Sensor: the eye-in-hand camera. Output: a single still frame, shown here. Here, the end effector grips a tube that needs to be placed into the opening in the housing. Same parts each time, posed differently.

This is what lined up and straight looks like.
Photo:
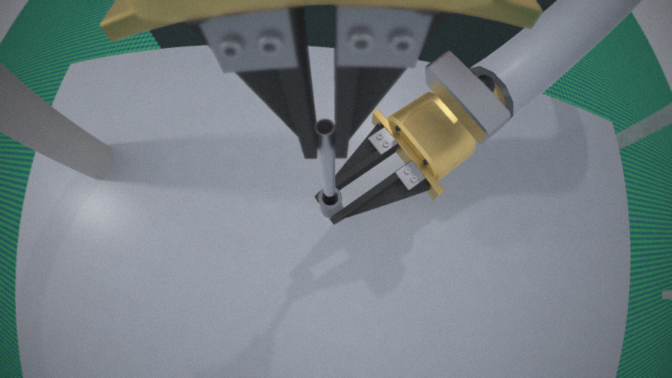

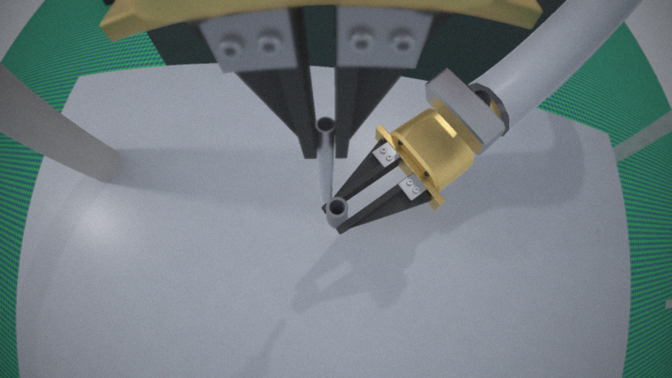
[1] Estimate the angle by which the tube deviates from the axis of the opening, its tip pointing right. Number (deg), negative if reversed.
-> -2
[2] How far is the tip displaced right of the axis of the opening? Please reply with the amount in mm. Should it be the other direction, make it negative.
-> -7
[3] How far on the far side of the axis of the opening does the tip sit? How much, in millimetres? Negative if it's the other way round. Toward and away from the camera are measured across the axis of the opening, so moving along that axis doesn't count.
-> -2
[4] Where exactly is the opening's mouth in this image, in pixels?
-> (337,207)
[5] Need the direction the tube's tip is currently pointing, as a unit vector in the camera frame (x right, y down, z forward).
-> [-0.03, 0.36, 0.93]
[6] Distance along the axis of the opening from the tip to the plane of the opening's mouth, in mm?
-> 27 mm

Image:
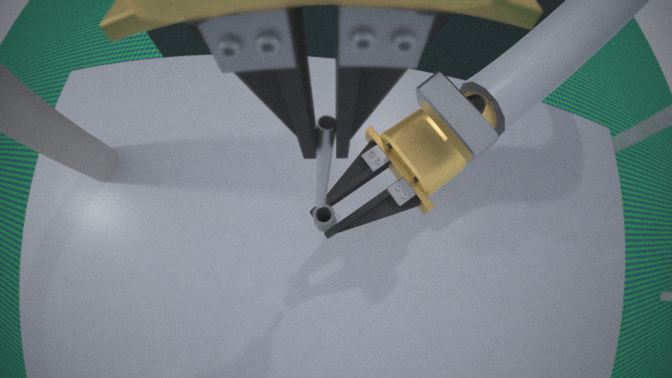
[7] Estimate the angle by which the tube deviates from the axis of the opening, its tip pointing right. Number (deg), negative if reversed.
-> -5
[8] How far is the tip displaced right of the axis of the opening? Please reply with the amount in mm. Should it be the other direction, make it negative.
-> -1
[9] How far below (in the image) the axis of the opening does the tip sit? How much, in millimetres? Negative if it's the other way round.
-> -2
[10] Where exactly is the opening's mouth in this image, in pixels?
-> (323,214)
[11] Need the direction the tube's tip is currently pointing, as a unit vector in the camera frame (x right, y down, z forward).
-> [-0.08, 0.40, 0.91]
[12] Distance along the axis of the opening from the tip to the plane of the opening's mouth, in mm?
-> Hard to tell when looking along the axis: probably 16 to 37 mm. A look from the side would settle it.

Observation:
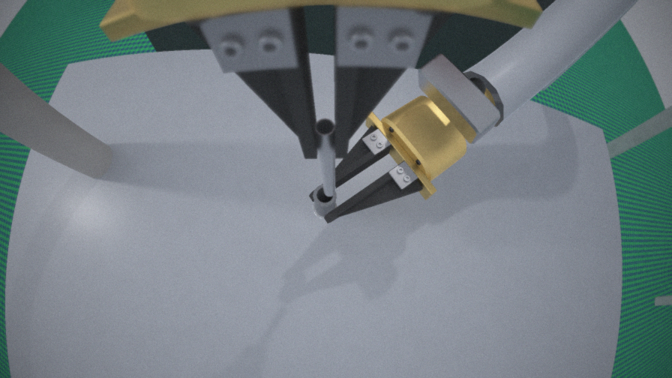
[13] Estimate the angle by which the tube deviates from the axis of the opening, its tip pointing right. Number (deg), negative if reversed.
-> +2
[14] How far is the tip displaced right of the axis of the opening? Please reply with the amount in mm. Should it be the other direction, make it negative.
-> +3
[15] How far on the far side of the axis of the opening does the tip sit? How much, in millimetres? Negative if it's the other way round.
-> -3
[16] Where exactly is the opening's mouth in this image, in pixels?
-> (324,194)
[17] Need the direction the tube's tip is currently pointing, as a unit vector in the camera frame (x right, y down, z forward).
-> [0.00, 0.30, 0.96]
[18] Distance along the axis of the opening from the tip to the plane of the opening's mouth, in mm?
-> 18 mm

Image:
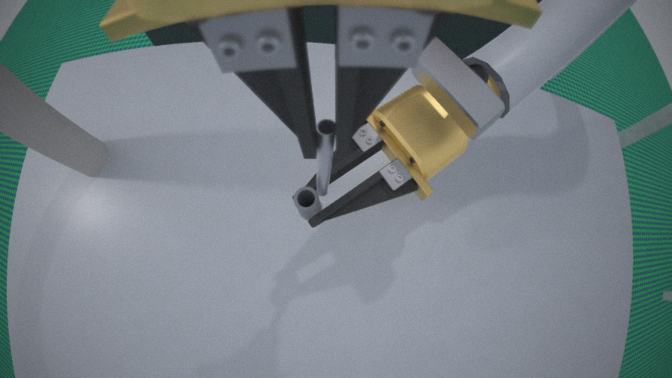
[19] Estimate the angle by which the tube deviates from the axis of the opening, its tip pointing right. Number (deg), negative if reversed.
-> -3
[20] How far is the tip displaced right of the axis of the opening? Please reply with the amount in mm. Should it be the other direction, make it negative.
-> +11
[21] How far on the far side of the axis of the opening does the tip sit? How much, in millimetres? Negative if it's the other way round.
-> +2
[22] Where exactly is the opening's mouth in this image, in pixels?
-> (306,198)
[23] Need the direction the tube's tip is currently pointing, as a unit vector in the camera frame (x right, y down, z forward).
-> [-0.06, 0.29, 0.95]
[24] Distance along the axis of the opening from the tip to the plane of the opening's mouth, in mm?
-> 0 mm

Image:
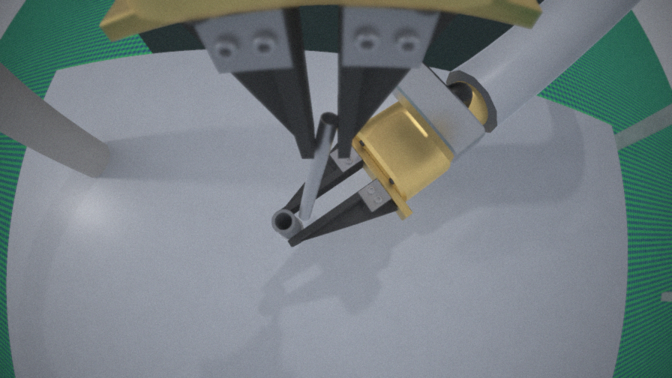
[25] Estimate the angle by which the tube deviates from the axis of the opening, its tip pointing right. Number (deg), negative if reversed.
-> -12
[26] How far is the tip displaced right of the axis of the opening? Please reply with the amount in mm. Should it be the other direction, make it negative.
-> +14
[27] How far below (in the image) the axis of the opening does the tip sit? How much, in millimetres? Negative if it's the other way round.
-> -2
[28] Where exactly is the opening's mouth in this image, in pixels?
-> (283,221)
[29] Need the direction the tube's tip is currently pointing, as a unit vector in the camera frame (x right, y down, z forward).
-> [-0.21, 0.52, 0.83]
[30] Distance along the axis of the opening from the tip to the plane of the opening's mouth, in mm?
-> Hard to tell when looking along the axis: probably 0 to 16 mm. A look from the side would settle it.

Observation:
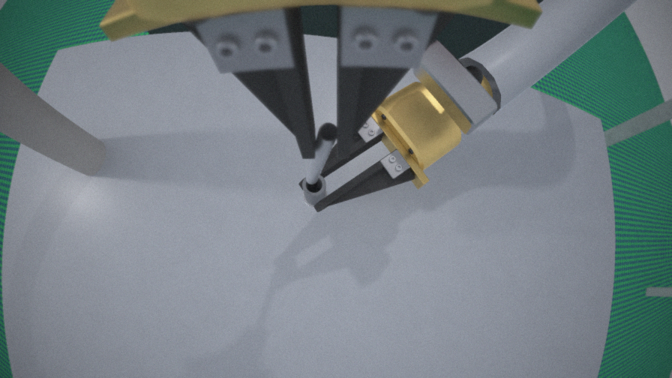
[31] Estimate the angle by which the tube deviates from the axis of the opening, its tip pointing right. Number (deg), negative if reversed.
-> -6
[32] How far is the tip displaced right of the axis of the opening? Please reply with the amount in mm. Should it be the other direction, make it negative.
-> -1
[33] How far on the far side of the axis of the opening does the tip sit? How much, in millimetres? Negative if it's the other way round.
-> 0
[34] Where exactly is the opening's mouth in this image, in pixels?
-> (314,184)
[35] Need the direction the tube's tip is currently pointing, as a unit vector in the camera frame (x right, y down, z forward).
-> [-0.16, 0.17, 0.97]
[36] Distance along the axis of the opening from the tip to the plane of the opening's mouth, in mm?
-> 13 mm

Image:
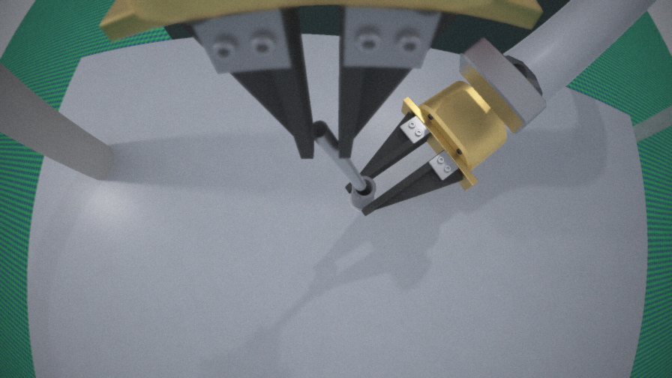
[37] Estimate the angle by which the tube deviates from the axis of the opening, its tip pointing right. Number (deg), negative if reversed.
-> +13
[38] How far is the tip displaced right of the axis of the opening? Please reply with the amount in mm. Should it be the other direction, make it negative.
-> -3
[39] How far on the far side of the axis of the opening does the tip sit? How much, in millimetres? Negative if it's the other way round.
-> -1
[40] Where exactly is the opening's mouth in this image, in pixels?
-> (364,187)
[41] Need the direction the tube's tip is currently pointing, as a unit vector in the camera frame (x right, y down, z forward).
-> [0.27, 0.24, 0.93]
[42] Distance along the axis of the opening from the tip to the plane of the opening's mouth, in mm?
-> 8 mm
